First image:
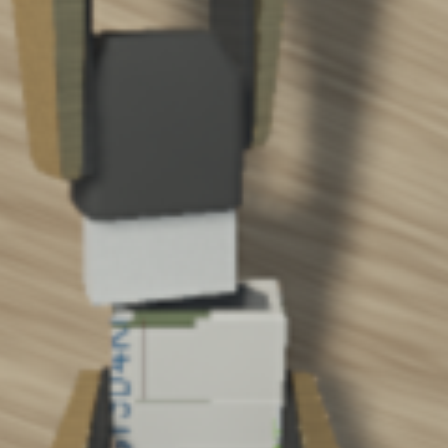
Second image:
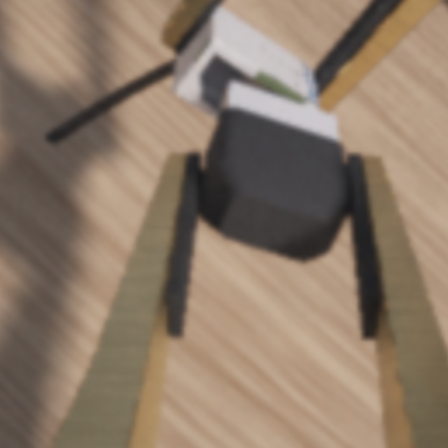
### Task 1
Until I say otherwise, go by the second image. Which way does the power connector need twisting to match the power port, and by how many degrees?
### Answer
Clockwise, 16°
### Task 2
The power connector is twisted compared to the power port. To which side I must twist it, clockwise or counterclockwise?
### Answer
Clockwise
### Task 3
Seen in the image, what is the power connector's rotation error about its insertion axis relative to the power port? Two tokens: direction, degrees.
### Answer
anticlockwise 16
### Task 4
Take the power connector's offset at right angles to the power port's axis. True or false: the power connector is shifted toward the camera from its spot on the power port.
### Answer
False
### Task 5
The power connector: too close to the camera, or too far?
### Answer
Too far
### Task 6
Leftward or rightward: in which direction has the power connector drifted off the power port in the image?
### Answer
Rightward
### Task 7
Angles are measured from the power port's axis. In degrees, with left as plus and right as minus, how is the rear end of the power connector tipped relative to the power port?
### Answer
+3°
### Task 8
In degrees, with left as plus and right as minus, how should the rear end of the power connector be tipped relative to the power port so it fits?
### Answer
-3°
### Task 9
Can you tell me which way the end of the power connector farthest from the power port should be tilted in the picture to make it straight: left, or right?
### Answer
Right
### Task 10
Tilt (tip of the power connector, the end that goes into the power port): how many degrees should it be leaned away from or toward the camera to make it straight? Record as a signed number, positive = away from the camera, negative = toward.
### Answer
4°
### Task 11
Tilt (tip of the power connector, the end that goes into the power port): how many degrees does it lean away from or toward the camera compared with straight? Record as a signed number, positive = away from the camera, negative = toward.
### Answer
-4°
